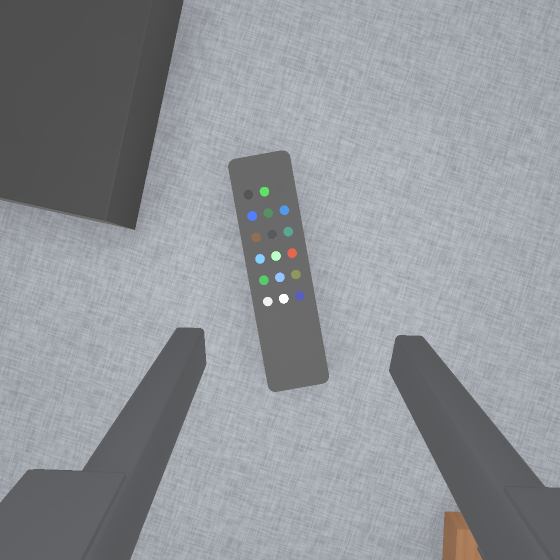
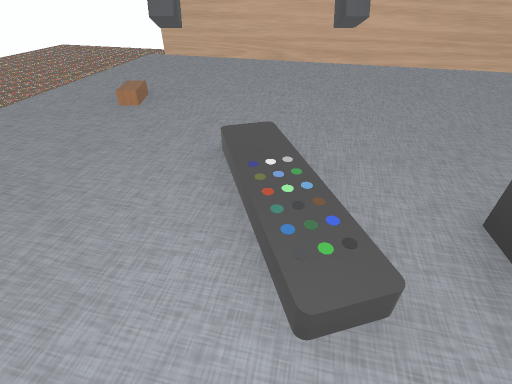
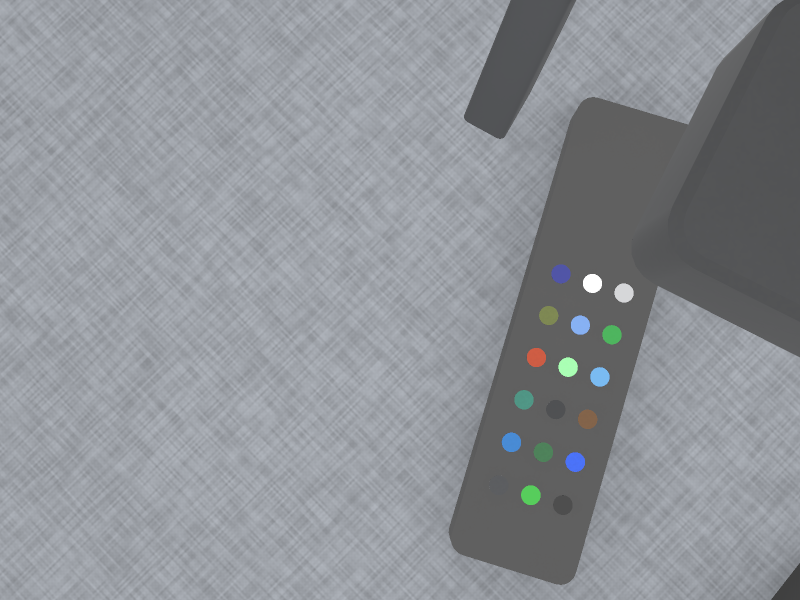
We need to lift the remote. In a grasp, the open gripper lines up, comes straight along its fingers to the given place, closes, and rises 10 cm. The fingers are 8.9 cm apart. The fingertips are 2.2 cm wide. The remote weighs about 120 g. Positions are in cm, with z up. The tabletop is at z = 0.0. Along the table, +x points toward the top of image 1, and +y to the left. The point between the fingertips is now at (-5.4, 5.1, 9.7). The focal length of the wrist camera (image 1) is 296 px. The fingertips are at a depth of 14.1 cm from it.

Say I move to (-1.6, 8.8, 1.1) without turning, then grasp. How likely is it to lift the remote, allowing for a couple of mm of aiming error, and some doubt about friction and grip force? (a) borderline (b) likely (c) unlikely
c
